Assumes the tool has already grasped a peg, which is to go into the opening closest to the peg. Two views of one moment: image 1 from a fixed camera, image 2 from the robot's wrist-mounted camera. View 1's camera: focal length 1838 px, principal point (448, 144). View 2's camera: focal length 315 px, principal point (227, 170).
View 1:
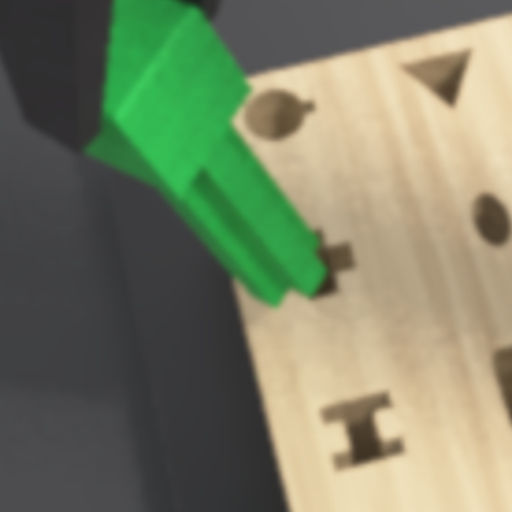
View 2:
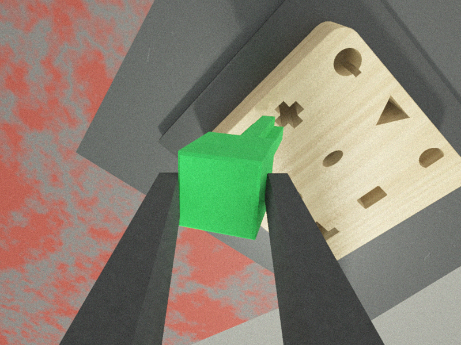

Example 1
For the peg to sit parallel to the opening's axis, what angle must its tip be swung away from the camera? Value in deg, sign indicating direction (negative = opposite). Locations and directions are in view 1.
-1

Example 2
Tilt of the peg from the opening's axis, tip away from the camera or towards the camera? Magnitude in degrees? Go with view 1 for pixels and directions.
away, 1°

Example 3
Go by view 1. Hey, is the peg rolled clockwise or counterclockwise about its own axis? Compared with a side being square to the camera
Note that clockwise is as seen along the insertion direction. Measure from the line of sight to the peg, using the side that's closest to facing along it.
counterclockwise

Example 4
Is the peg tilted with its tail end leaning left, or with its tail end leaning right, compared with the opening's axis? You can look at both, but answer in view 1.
left

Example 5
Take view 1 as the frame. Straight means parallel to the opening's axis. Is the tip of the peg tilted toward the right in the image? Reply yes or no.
yes

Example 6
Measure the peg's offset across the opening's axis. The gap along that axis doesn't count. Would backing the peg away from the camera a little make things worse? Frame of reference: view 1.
No

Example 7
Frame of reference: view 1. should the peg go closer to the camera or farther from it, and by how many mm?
farther from the camera, 13.2 mm
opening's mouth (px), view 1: (315, 263)
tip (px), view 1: (287, 270)
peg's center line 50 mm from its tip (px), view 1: (211, 175)
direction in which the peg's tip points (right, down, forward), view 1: [0.26, 0.47, 0.84]
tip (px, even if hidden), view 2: (267, 131)
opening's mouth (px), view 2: (288, 115)
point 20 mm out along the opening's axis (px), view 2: (291, 125)
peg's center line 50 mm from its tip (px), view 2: (251, 151)
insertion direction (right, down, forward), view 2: [0.09, -0.48, 0.87]
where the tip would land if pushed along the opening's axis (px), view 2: (267, 119)
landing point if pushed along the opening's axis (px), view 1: (295, 313)

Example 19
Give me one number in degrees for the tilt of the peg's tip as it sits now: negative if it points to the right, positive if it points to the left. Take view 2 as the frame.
-8°

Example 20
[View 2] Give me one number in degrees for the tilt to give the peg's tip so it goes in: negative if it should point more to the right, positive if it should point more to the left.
+8°
